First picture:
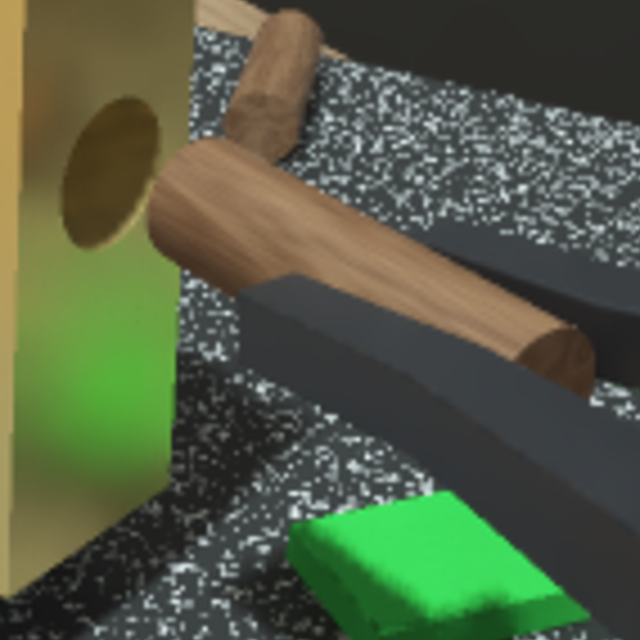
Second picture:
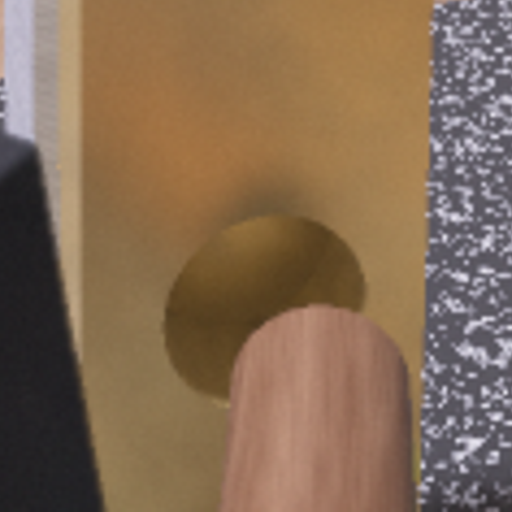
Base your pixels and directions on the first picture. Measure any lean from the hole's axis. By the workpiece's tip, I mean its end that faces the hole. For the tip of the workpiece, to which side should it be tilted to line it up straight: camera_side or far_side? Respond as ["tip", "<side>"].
["tip", "camera_side"]
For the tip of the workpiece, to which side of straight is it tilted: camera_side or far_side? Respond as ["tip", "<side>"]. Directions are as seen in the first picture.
["tip", "far_side"]
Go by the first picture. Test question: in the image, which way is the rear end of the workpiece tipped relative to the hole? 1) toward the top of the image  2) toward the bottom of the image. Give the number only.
2
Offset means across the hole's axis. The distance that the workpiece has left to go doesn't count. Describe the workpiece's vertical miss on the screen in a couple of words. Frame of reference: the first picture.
Too far up
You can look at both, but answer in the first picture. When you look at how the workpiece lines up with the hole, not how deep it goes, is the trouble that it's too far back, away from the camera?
Yes
